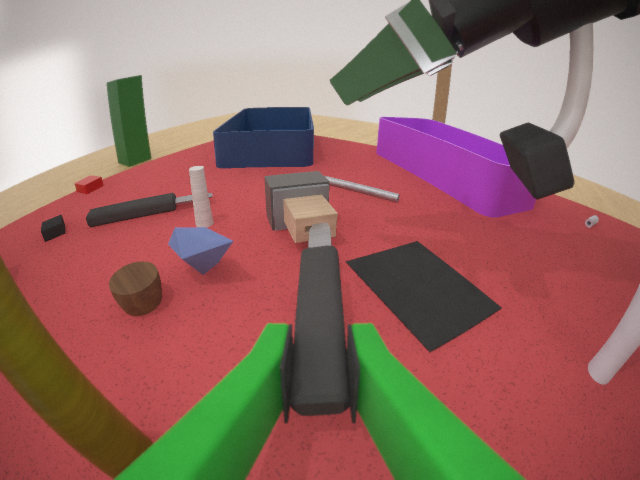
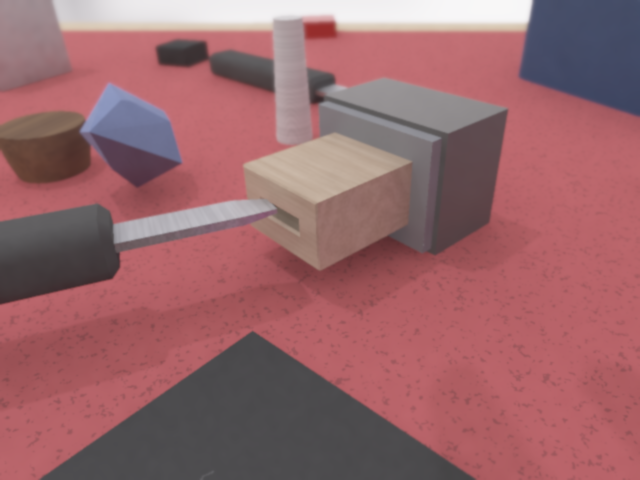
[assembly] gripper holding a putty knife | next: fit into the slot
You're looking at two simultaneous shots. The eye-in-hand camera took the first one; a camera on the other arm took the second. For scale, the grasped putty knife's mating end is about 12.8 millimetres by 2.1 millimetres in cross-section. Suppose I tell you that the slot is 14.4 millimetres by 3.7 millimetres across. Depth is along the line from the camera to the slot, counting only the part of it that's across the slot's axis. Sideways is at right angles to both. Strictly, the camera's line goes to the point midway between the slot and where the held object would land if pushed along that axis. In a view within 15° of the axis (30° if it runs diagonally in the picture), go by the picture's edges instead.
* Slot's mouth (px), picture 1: (316, 228)
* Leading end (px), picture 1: (320, 223)
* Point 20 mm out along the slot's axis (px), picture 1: (326, 244)
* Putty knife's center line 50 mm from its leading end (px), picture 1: (320, 271)
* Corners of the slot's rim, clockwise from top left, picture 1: (305, 227), (326, 224), (326, 229), (305, 232)
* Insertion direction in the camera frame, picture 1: [-0.32, -0.50, 0.80]
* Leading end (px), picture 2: (271, 205)
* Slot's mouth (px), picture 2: (279, 216)
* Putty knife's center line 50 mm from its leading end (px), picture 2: (37, 253)
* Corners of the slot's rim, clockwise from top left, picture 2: (261, 199), (297, 220), (298, 233), (262, 212)
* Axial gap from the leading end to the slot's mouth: 2.8 mm
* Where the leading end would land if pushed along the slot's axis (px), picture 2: (281, 201)
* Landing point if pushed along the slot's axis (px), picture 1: (318, 221)
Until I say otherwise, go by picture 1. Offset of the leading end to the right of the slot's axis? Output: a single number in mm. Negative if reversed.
3.5
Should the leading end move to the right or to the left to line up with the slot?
Left
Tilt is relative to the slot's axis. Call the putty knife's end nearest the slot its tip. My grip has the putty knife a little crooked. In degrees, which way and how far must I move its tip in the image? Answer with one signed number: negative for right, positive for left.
15.9°
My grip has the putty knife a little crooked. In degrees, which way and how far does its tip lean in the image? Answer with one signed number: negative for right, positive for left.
-15.9°
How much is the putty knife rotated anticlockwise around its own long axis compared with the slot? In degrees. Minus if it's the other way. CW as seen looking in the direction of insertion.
9.8
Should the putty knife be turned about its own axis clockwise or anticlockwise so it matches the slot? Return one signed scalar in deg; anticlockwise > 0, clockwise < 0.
-9.8
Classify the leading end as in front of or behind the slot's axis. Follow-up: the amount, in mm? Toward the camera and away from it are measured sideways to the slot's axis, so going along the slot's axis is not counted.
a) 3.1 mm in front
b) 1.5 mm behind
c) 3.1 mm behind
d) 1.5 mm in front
a
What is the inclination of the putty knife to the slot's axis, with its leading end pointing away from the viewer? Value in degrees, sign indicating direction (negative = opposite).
10.3
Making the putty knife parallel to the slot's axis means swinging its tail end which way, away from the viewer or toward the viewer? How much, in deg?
Away, 10.3 deg
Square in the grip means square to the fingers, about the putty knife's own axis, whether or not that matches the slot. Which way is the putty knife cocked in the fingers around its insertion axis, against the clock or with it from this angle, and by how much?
Against the clock, 8.4°
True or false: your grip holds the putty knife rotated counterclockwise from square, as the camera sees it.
True
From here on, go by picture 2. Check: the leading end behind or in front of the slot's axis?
In front
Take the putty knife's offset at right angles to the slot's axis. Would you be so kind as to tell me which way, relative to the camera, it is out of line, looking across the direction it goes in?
Toward the camera
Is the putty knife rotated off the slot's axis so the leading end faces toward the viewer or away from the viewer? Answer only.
Toward
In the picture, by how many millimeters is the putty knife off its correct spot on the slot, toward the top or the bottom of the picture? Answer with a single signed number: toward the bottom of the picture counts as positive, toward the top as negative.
-3.0 mm
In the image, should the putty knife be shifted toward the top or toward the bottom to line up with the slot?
Toward the bottom
